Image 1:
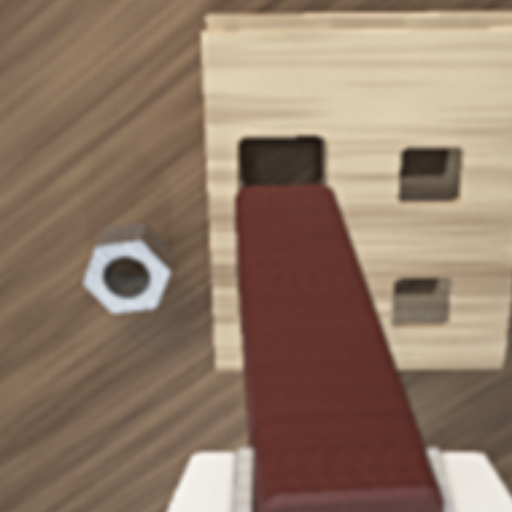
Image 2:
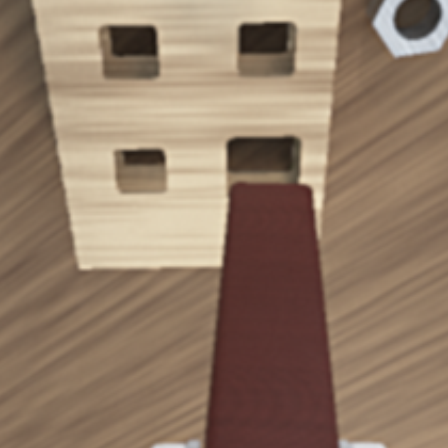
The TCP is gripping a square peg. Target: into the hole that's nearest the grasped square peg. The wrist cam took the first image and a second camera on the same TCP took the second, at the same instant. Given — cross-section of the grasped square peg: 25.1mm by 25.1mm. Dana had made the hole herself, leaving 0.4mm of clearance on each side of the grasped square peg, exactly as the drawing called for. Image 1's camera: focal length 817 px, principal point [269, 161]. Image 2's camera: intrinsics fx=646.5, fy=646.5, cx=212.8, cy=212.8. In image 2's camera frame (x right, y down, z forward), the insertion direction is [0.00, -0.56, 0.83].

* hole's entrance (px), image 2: [263, 169]
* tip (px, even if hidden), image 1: [284, 229]
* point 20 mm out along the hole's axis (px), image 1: [283, 207]
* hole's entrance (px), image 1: [282, 177]
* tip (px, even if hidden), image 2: [269, 216]
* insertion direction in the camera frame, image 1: [0.00, -0.38, 0.93]
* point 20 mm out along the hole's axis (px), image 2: [267, 201]
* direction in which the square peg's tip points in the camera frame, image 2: [0.07, -0.56, 0.82]
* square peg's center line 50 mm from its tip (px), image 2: [269, 331]
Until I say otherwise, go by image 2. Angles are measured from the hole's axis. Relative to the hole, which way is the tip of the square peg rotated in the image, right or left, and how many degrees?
Right, 4.2 degrees
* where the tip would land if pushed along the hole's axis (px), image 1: [282, 181]
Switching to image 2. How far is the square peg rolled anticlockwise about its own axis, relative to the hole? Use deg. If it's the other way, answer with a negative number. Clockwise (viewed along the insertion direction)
-0.6
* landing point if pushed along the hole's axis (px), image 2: [263, 166]
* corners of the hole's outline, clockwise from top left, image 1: [236, 136], [328, 135], [327, 218], [238, 219]
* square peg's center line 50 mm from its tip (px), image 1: [307, 344]
